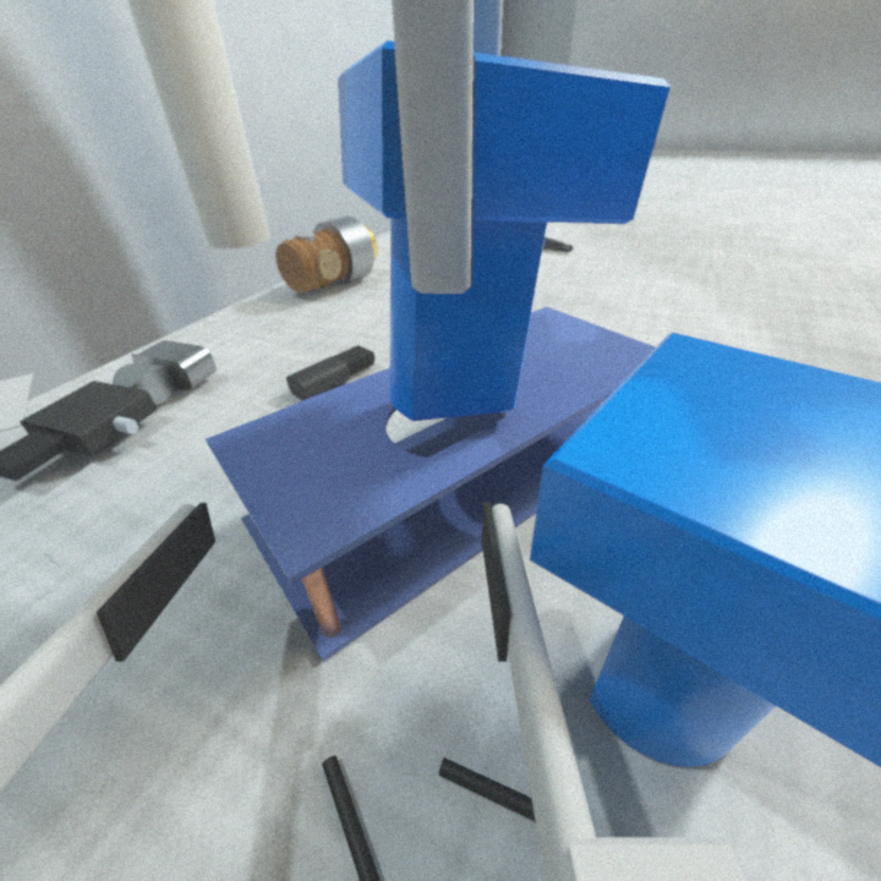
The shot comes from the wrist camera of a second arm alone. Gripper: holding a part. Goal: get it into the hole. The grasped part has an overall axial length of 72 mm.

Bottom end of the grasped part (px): (452, 400)
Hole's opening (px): (446, 419)
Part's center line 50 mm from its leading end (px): (469, 203)
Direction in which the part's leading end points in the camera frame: [-0.07, 0.83, 0.56]
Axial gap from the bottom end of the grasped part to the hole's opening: 6 mm
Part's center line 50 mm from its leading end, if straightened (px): (448, 205)
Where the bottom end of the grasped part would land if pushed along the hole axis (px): (452, 416)
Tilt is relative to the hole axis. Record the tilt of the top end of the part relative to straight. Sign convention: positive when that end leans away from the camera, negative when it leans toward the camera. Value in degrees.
4.4°
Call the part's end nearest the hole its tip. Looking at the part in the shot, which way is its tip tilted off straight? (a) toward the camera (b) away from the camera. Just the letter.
a
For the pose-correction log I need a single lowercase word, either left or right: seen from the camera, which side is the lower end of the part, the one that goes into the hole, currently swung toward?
left
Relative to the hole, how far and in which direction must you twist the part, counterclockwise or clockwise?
Twist it 20.5° counterclockwise.
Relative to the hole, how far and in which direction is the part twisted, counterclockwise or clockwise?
It's twisted 20.5° clockwise.
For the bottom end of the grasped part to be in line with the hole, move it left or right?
Left
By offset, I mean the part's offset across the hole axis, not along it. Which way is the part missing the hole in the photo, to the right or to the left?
It's missing it to the right.
